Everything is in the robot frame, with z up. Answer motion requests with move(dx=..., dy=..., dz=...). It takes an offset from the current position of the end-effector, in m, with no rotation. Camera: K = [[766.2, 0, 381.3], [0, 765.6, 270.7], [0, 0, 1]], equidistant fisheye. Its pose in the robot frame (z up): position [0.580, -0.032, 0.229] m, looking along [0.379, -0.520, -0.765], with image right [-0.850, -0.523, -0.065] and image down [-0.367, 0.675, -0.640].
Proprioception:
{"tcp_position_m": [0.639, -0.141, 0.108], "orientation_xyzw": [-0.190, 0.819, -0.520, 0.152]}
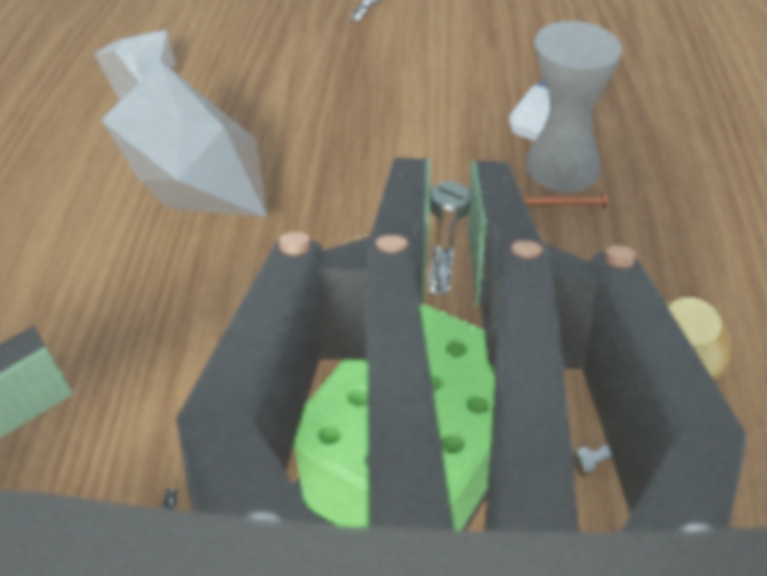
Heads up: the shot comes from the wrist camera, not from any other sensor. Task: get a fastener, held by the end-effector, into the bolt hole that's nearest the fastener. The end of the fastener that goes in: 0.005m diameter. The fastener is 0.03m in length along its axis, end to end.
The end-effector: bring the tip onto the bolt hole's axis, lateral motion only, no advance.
move(dx=0.002, dy=-0.004, dz=0.000)
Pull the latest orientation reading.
[-0.190, 0.819, -0.520, 0.152]
